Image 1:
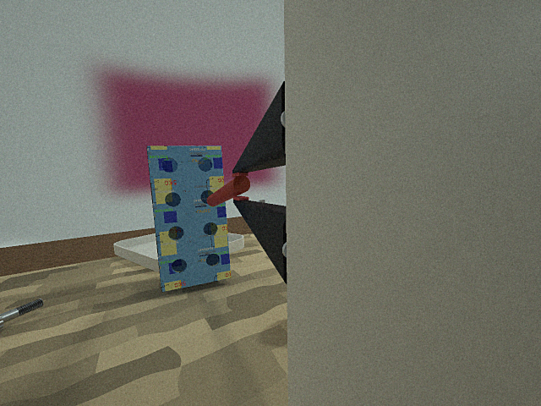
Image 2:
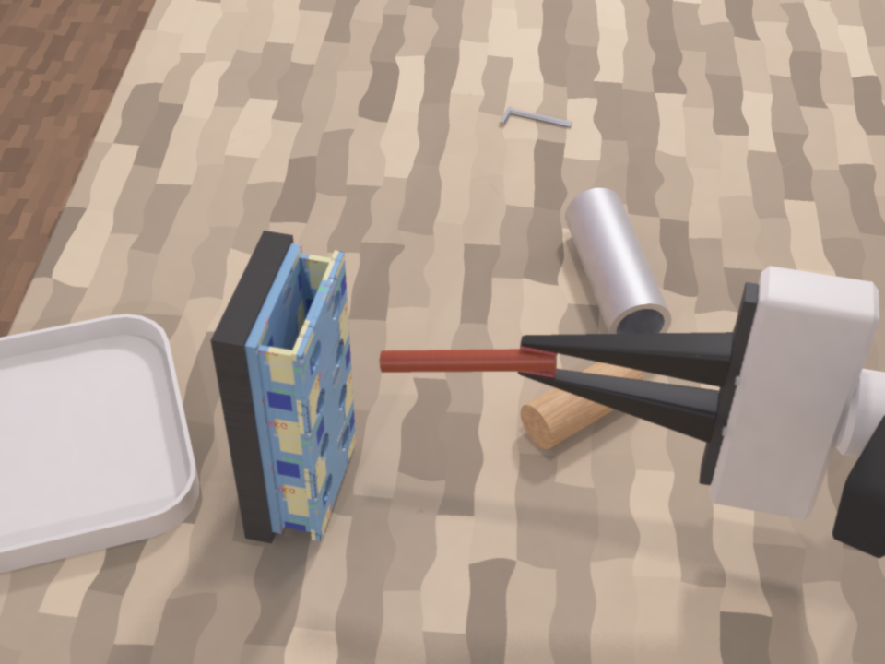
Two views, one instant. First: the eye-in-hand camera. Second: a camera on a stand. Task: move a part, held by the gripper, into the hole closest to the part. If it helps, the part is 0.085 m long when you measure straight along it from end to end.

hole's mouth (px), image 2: [339, 352]
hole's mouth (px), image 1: [207, 197]
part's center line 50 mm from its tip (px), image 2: [482, 360]
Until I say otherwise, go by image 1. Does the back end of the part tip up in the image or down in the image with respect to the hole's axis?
up
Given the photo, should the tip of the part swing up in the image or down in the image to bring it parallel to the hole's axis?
up
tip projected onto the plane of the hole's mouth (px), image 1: [209, 199]
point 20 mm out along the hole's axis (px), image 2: [379, 359]
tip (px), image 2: [382, 361]
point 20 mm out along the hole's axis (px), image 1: [210, 198]
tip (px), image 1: [212, 200]
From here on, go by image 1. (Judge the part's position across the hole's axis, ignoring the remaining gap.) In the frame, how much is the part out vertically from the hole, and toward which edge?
2.7 mm, toward the bottom edge
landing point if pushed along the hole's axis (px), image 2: [341, 354]
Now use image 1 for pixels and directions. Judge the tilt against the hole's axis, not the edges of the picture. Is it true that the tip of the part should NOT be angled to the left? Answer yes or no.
yes
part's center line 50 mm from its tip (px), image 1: [226, 192]
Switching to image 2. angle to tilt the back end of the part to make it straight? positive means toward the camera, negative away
-4°
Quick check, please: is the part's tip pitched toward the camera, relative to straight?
No
